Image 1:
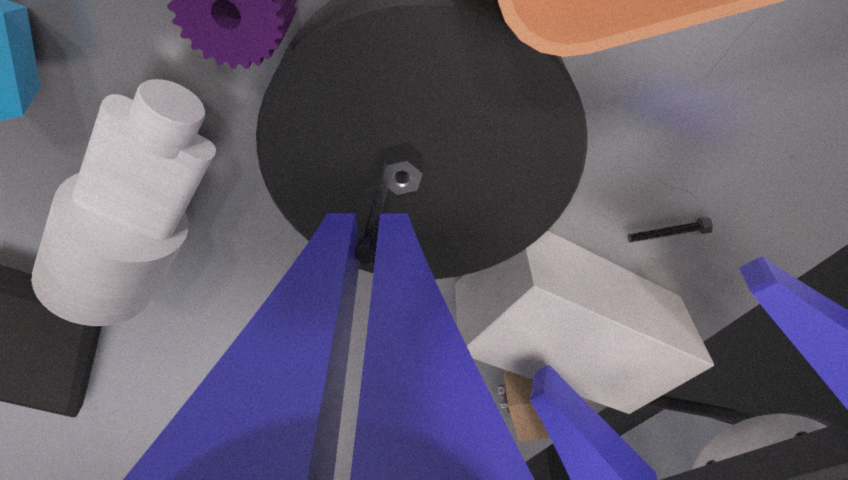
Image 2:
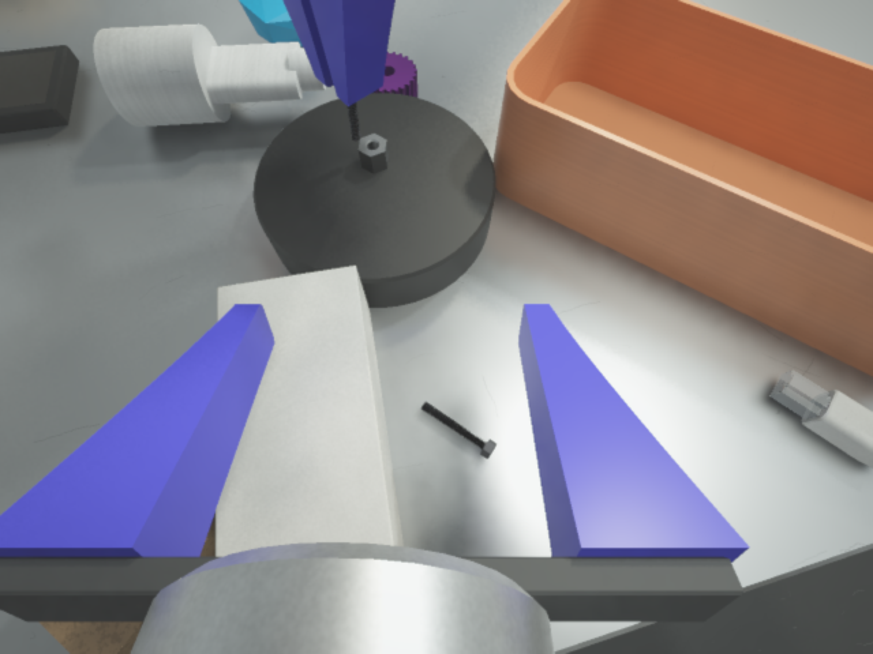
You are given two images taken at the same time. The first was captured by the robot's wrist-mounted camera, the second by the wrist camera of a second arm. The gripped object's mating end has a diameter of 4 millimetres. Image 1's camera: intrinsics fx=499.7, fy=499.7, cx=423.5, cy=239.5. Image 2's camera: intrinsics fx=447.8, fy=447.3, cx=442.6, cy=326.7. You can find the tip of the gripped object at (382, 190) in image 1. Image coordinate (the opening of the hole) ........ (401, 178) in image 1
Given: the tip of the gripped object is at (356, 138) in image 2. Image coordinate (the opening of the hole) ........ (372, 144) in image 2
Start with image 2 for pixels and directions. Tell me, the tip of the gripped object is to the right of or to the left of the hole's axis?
Left
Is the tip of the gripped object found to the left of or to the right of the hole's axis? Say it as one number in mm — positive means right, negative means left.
-6
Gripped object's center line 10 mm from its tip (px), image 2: (353, 116)
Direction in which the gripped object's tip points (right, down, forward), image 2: [-0.05, 0.50, 0.86]
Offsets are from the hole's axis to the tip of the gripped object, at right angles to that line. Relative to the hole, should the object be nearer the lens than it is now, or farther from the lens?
Nearer
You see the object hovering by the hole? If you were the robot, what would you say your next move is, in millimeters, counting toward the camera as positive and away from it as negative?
+4 mm
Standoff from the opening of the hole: 1 mm
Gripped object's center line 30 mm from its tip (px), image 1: (367, 250)
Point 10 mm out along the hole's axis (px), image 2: (369, 125)
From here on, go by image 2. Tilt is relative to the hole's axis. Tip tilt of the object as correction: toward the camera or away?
As correction, the tip should be tilted 6° away from the camera.
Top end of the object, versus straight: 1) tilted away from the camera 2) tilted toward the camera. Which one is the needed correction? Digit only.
2
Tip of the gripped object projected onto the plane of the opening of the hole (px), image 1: (382, 187)
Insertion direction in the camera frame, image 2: [-0.02, 0.40, 0.92]
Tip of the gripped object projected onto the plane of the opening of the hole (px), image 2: (356, 140)
